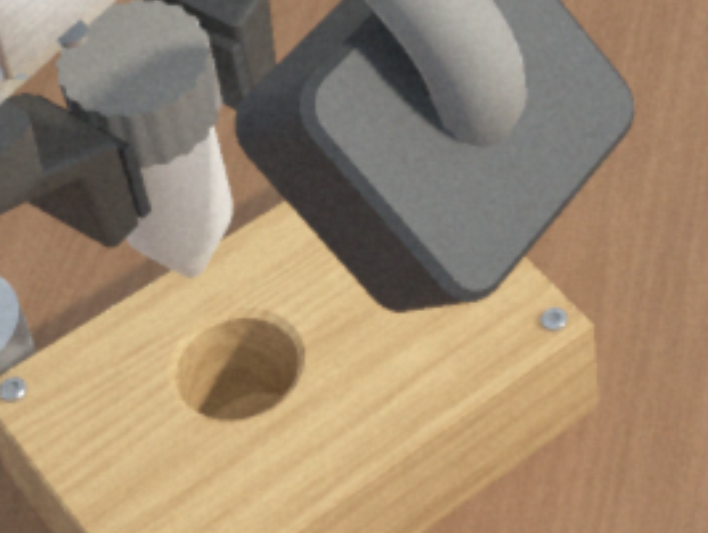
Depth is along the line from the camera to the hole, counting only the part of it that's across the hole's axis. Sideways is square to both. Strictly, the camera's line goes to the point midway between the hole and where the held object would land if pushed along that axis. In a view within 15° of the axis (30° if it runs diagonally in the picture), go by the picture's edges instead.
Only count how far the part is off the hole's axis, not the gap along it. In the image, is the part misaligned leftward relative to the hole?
Yes

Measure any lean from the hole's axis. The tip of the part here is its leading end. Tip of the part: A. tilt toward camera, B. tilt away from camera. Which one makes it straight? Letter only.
A

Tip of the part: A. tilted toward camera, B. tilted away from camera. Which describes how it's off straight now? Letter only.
B

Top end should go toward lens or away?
away

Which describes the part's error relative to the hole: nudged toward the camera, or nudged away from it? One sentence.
It's nudged away from the camera.
